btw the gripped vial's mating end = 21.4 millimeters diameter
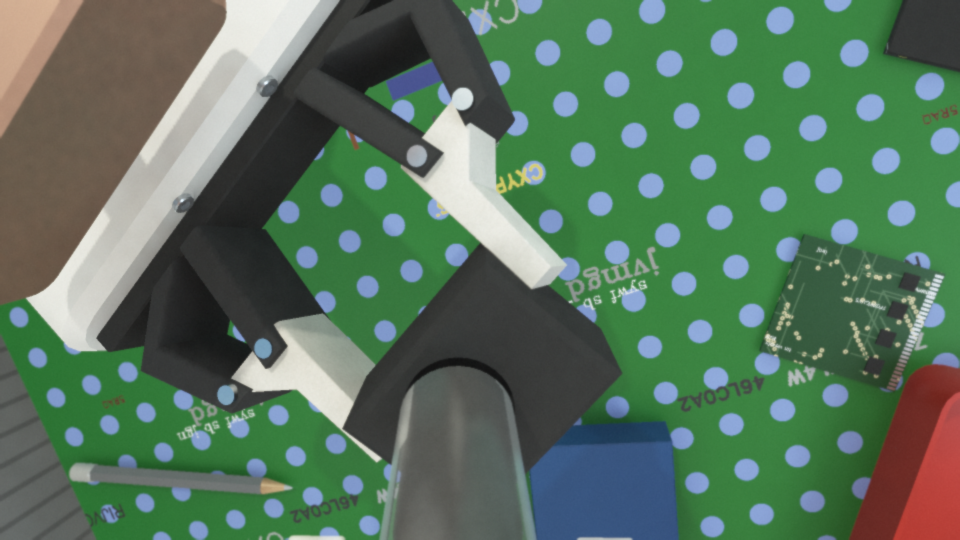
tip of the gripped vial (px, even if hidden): [456, 415]
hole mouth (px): [458, 409]
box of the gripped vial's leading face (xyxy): [406, 369, 507, 460]
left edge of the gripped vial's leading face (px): [406, 411]
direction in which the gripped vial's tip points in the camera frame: [-0.04, -0.28, 0.96]
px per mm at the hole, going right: 5.0
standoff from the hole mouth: 6 mm
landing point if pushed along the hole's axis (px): [458, 401]

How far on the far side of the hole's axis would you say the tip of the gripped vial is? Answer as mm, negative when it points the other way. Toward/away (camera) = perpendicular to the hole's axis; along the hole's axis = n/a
-2

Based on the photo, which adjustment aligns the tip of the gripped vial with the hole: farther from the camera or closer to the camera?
farther

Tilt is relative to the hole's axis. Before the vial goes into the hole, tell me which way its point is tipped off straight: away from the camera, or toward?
Toward

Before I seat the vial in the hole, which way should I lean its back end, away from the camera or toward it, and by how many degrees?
Toward the camera, by 2 degrees.
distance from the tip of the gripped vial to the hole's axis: 2 mm
